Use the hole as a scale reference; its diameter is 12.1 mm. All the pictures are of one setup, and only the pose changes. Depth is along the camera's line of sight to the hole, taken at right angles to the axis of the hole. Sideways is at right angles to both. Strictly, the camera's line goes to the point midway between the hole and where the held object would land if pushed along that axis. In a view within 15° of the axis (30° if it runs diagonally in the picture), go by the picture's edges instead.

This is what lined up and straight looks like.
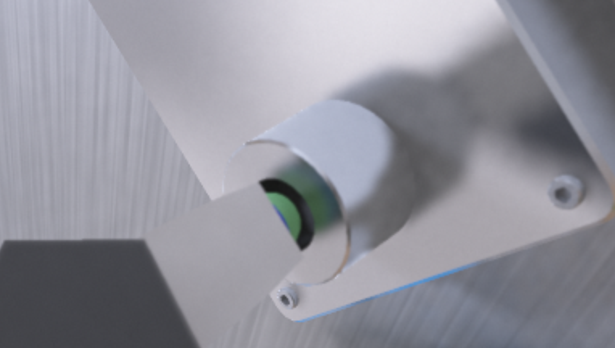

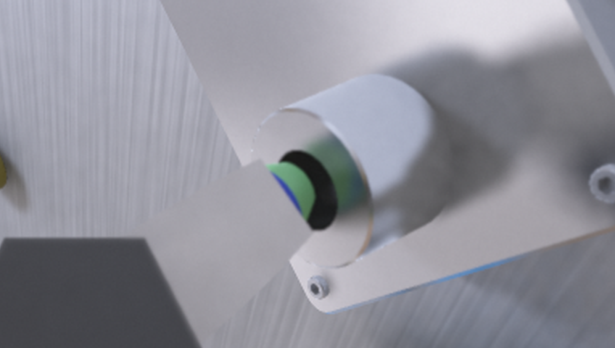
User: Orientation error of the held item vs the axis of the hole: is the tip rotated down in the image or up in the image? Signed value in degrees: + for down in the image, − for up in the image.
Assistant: -10.2
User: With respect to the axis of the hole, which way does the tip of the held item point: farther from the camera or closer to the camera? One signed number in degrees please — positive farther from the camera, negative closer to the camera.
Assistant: -4.3
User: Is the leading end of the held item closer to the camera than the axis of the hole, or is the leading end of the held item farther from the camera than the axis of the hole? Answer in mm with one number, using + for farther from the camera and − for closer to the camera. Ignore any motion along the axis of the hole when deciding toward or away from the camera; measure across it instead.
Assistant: 0.6
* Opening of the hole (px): (305, 191)

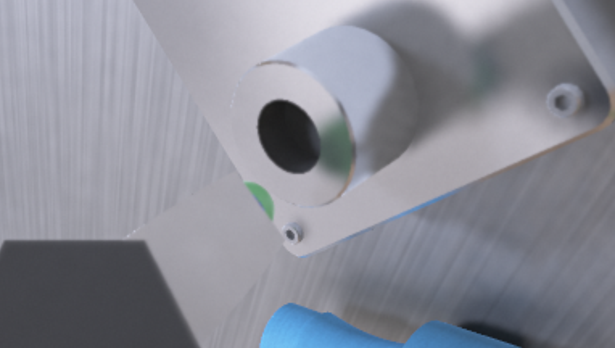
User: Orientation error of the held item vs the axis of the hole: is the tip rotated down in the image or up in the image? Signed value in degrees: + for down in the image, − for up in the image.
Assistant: -5.6
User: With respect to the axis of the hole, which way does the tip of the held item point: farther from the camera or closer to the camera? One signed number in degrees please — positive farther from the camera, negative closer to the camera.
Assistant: 5.3
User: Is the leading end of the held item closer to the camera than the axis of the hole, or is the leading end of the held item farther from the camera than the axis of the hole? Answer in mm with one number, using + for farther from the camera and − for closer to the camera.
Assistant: 3.9
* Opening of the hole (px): (288, 137)

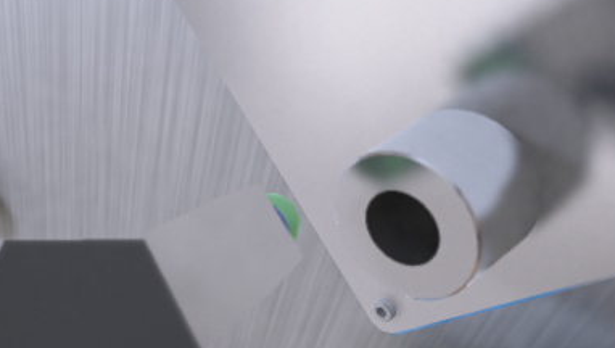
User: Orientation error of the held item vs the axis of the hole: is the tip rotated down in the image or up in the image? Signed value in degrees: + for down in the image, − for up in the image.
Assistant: 0.0
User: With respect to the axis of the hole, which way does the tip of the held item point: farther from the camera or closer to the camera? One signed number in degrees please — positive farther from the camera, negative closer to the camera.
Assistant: 0.0
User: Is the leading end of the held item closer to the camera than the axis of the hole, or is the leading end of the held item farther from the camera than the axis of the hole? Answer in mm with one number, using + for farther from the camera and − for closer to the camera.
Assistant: 7.2
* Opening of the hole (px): (401, 228)

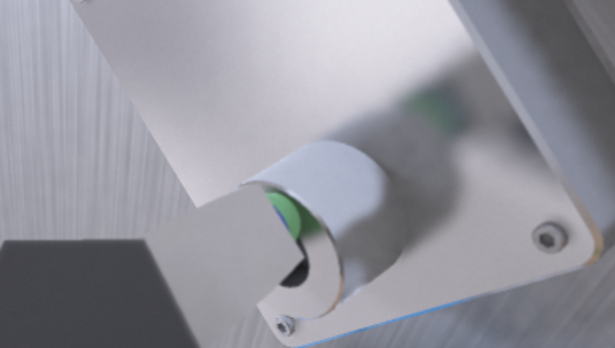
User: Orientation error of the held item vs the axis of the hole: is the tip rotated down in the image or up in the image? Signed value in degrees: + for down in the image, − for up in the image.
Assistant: 0.0
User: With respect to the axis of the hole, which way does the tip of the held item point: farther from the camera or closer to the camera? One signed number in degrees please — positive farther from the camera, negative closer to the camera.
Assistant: 0.0
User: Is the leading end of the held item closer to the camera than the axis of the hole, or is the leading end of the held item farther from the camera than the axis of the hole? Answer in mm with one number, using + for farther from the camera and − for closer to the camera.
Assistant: -5.6
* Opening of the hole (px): (277, 252)

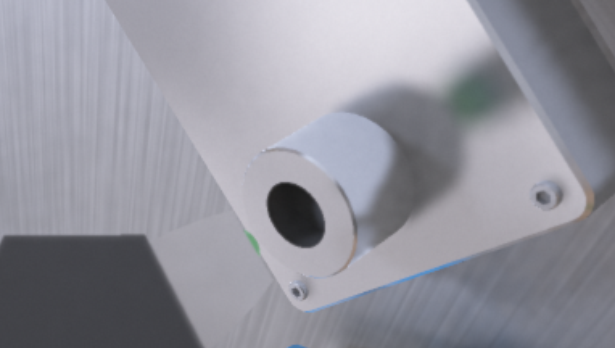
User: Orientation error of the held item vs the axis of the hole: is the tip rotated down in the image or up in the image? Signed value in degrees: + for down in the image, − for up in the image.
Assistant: 0.0
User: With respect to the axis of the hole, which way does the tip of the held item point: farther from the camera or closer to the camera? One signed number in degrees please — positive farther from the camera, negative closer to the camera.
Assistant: 15.3
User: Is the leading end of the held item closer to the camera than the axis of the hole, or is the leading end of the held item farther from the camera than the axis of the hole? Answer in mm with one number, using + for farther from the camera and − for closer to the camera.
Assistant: -0.5
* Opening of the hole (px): (295, 215)
